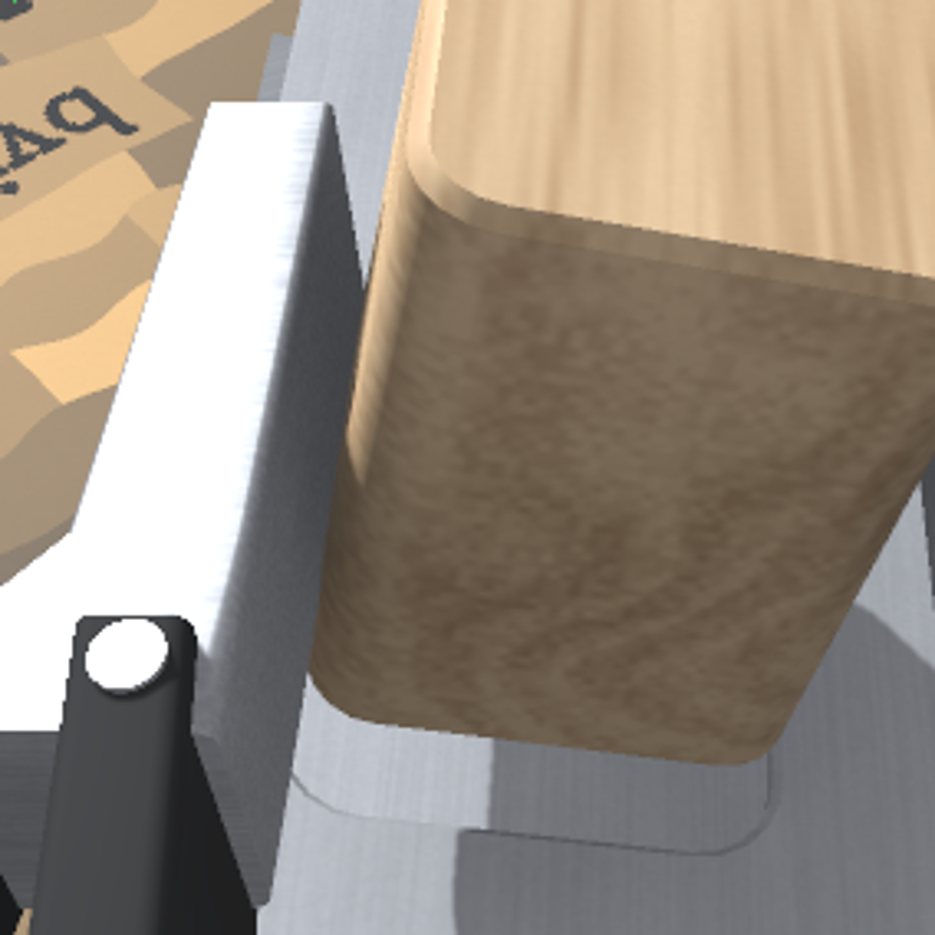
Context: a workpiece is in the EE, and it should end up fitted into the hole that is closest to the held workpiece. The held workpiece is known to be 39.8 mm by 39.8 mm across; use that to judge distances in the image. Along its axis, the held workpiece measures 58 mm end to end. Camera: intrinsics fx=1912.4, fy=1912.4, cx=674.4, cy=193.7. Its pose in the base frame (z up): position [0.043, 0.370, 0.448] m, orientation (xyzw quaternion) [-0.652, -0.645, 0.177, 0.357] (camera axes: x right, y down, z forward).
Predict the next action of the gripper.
It's lined up and straight, so guide it straight in.
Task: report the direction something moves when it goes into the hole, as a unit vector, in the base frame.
[0.00, 0.00, -1.00]
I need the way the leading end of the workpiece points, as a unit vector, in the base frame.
[0.00, -0.01, -1.00]
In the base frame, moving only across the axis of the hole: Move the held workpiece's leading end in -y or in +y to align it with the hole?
+y
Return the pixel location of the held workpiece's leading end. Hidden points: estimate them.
[556, 544]
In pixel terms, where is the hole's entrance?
[542, 609]
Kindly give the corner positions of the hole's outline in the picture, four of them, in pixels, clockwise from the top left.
[336, 393], [761, 455], [778, 857], [271, 800]
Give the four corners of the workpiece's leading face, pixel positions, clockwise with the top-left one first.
[365, 347], [757, 409], [772, 767], [310, 710]
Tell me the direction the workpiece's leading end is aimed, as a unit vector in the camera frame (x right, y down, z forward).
[-0.24, 0.70, 0.68]
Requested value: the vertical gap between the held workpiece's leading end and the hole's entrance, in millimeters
10.0 mm
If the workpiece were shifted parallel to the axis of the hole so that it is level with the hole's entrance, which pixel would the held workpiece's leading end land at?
[535, 607]
